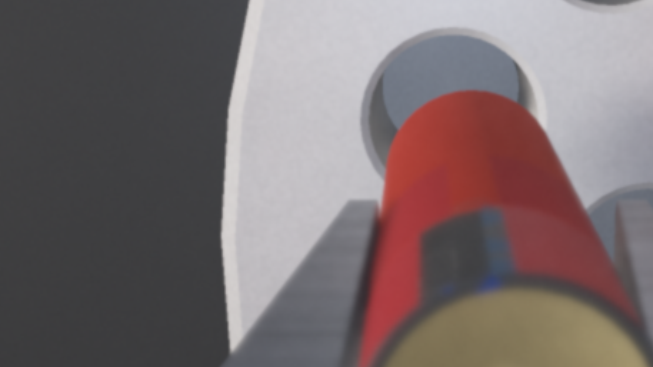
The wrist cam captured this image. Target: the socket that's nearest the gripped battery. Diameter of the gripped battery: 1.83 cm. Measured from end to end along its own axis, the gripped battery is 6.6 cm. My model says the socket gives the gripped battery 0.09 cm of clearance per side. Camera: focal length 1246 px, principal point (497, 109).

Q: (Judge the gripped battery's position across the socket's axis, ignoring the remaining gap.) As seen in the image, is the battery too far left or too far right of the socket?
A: Too far right
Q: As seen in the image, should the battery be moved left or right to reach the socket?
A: Left
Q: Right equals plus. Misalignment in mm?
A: 1.7 mm
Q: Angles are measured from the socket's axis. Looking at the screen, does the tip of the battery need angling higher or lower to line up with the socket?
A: Lower
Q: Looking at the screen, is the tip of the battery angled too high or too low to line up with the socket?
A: Too high
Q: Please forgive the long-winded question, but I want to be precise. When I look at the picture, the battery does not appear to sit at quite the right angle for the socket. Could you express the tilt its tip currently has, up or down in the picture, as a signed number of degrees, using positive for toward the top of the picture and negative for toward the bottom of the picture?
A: +3°
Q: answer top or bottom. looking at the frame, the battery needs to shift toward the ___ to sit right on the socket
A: top
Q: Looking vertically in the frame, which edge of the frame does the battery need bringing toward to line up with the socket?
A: The top edge
